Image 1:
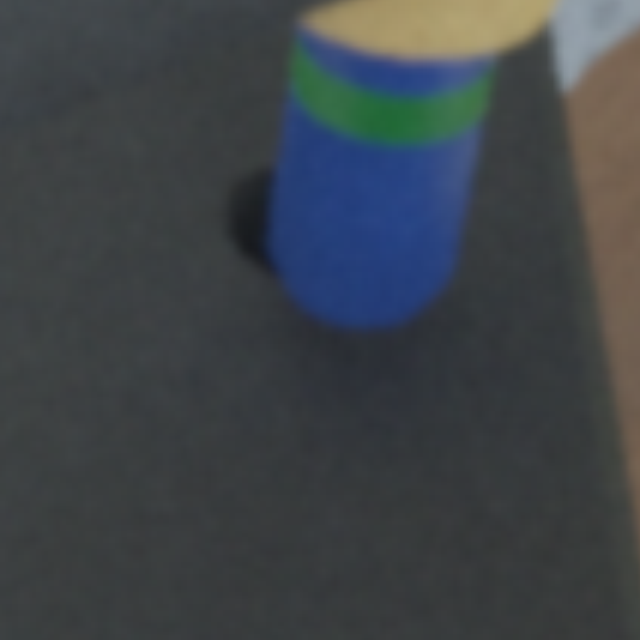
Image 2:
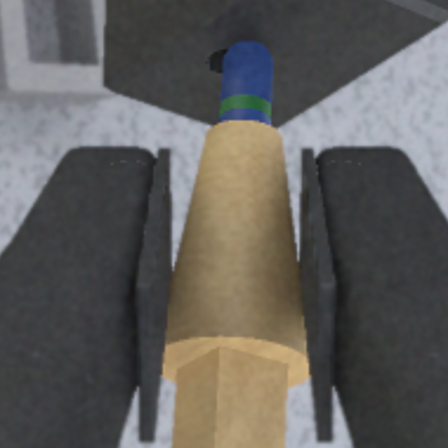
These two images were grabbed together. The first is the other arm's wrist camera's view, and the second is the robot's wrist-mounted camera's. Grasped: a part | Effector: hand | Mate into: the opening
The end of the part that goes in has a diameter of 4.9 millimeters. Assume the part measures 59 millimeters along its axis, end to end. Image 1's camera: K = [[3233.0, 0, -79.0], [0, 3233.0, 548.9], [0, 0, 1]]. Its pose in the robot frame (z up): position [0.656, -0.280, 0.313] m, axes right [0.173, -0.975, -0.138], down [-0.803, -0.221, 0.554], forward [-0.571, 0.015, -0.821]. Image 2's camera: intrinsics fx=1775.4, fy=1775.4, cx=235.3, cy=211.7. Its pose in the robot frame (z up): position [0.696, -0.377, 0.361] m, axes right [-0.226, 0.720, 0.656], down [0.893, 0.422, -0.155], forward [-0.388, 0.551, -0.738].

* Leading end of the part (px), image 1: (355, 282)
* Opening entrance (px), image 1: (327, 220)
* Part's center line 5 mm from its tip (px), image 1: (381, 127)
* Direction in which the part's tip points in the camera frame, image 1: [-0.04, 0.73, 0.68]
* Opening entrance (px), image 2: (235, 62)
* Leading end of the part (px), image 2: (248, 50)
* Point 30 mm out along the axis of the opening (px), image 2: (235, 349)
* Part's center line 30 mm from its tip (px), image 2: (233, 340)
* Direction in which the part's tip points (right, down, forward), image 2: [0.05, -0.90, 0.43]
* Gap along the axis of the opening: 0 mm
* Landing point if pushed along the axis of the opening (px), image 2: (248, 48)
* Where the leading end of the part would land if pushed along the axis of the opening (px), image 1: (354, 289)

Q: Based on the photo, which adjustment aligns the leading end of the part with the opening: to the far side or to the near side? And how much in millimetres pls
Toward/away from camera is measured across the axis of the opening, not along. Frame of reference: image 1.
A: Far side, 3 mm

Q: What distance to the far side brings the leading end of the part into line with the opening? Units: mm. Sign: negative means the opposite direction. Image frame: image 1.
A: 3

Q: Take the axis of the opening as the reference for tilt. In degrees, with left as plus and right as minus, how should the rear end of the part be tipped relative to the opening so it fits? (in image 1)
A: +2°

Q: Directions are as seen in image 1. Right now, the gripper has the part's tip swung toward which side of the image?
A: Left
